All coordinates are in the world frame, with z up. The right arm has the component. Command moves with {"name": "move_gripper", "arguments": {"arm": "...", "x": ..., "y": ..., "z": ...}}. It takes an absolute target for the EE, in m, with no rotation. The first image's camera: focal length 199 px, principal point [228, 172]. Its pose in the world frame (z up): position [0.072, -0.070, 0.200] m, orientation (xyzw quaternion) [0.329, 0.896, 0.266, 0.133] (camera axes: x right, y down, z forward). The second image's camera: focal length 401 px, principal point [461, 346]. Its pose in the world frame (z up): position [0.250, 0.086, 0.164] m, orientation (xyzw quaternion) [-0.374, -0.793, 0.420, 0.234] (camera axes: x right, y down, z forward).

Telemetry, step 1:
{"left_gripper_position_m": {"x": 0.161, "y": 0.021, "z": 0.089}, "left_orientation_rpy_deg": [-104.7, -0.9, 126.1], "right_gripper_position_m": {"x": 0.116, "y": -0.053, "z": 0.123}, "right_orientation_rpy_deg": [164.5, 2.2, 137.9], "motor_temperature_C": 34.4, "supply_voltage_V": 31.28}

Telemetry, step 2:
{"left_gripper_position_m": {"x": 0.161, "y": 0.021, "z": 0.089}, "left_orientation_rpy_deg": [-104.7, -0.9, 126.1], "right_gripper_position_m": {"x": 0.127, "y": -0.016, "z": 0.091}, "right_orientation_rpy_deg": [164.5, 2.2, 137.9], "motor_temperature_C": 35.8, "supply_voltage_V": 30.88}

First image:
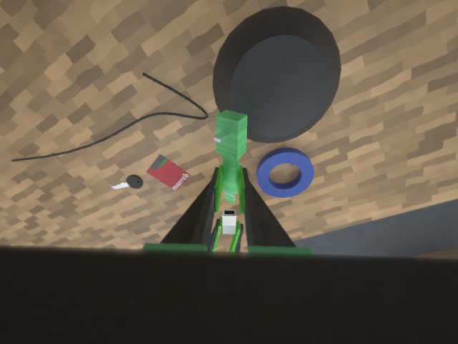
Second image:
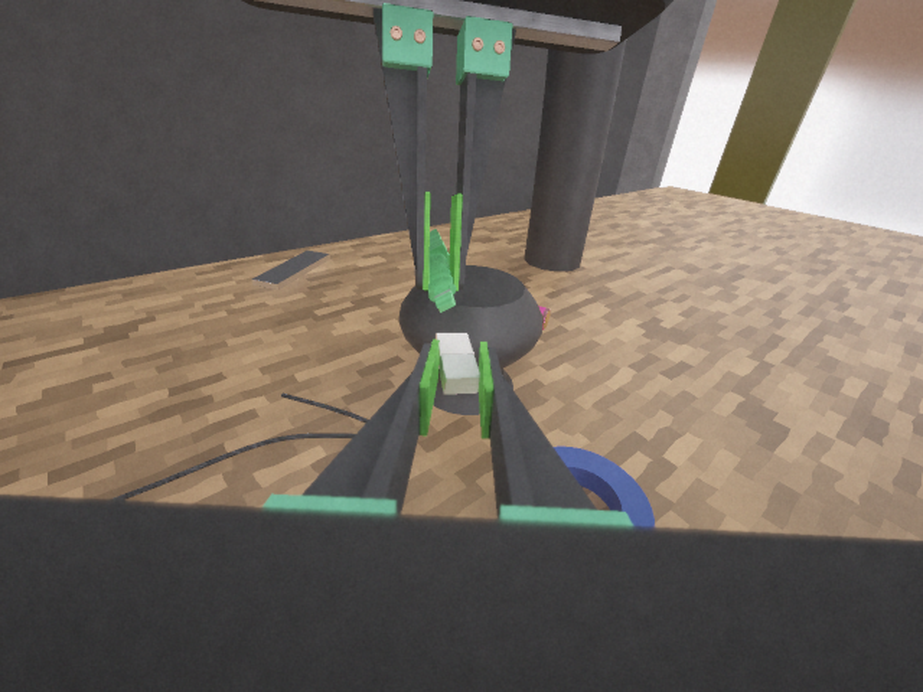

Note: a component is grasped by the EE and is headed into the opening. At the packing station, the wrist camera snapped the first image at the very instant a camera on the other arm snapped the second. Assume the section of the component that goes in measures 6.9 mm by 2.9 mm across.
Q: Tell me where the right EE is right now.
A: {"x": 0.127, "y": -0.016, "z": 0.091}

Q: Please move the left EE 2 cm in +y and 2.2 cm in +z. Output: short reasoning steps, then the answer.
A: Now at {"x": 0.161, "y": 0.021, "z": 0.089}
Move by {"x": 0.000, "y": 0.020, "z": 0.022}
x: 0.161 + 0.000 = 0.161
y: 0.021 + 0.020 = 0.041
z: 0.089 + 0.022 = 0.111
=> {"name": "move_gripper", "arguments": {"arm": "left", "x": 0.161, "y": 0.041, "z": 0.111}}

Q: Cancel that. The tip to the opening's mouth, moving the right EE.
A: {"name": "move_gripper", "arguments": {"arm": "right", "x": 0.139, "y": -0.004, "z": 0.086}}

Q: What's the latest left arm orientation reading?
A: [-104.7, -0.9, 126.1]

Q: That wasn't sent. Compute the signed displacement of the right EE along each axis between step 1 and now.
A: {"x": 0.011, "y": 0.037, "z": -0.032}
